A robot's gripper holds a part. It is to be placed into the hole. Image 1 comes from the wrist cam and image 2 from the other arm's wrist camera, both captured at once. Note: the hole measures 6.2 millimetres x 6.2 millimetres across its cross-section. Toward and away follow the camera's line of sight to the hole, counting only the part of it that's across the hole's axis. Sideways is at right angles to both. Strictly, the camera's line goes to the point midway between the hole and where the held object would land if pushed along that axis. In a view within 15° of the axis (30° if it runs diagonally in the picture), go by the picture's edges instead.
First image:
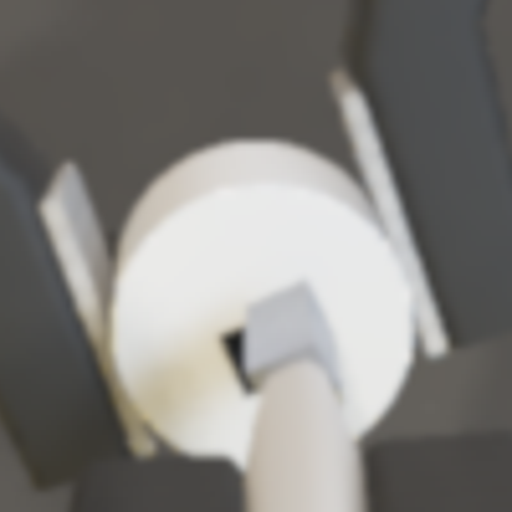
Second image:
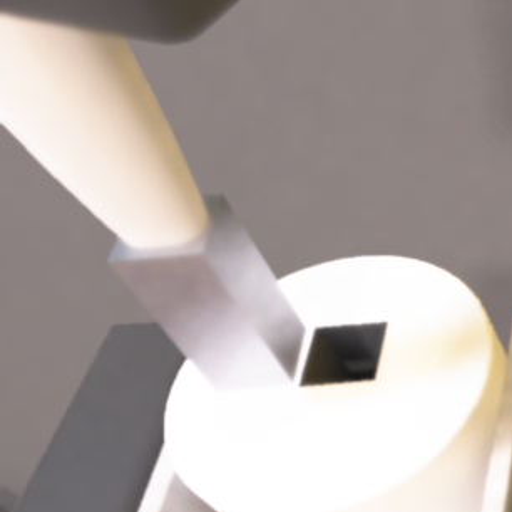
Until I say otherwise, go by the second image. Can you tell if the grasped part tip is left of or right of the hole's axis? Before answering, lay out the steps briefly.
Leading end at (264, 361), hole at (344, 353)
Gap along the axis ≈ 4.2 mm
Pushed straight in, it lands at (290, 392)
Its miss has a component of 67.0 px left
Scale that way ≈ 13.6 px/mm
Offset = 67.0 / 13.6 = 4.9 mm
Answer: Left
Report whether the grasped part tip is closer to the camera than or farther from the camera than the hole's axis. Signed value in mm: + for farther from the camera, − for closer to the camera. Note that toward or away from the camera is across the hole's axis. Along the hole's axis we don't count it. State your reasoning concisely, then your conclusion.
The second image: leading end at (264, 361), hole at (344, 353)
The first image: leading end at (290, 318), hole at (264, 353)
Let g be the gap along the axis, d the offset away from the second image's camera, and s the offset to the right in the second image
s ≈ -4.9 mm
In the second image it looks 2.4 mm out along the axis: 0.7 g + 0.71 d + 0.03 s = 2.4
In the first image it looks 2.5 mm across the axis (right is positive): 0.8 d - 0.6 s = 2.5
Solving: g = 4.2 mm, d = -0.5 mm
Answer: -0.5
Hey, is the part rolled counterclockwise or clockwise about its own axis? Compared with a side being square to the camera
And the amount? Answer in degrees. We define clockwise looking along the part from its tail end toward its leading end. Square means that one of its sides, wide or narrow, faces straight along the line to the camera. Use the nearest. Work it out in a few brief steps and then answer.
Across its leading end, its midline runs from (225, 365) to (301, 357)
Square to the camera, that would run from (227, 381) to (298, 342)
So it's rolled about 34° clockwise
Answer: 34 deg clockwise
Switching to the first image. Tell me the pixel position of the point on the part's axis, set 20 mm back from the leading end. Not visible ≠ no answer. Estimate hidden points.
(298, 423)
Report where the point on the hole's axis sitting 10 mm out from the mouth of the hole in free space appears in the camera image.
(271, 397)
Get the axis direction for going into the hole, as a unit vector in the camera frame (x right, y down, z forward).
[-0.05, -0.26, 0.97]
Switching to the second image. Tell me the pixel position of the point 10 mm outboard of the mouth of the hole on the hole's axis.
(285, 272)
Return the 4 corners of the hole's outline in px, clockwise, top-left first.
(314, 326), (389, 320), (375, 381), (297, 388)
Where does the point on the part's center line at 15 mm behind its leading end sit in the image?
(158, 215)
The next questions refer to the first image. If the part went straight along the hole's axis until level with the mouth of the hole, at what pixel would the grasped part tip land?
(287, 301)
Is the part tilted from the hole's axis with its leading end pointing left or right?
Right
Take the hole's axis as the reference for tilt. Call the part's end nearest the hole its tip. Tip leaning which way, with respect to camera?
Toward the camera.
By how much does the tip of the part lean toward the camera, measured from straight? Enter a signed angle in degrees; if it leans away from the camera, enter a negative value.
2°
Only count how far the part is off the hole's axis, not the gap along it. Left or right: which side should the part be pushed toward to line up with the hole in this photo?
left
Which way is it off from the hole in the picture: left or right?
Right
